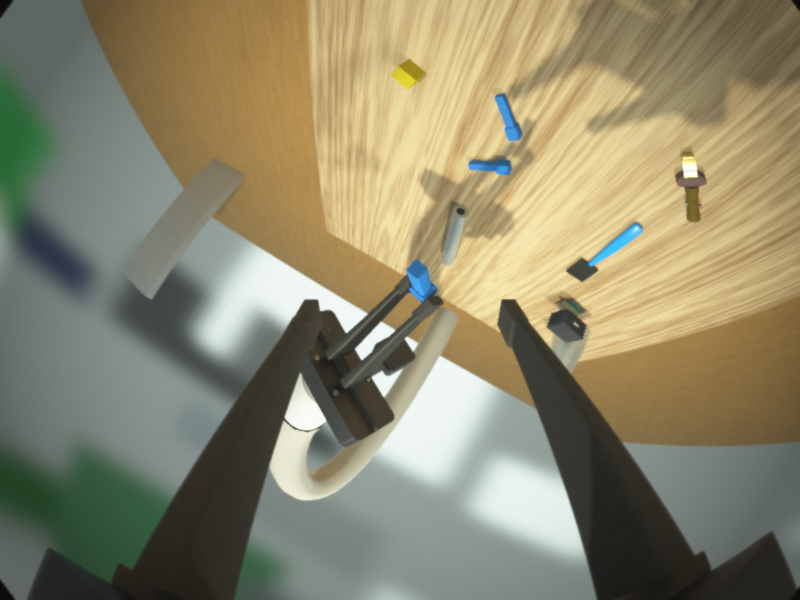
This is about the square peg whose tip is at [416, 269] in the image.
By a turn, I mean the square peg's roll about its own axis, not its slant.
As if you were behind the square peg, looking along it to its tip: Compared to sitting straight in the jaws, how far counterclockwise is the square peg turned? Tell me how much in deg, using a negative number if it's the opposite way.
-14
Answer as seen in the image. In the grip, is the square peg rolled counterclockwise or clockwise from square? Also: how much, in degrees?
counterclockwise, 14°
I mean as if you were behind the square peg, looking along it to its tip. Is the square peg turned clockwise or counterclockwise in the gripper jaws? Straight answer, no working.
clockwise
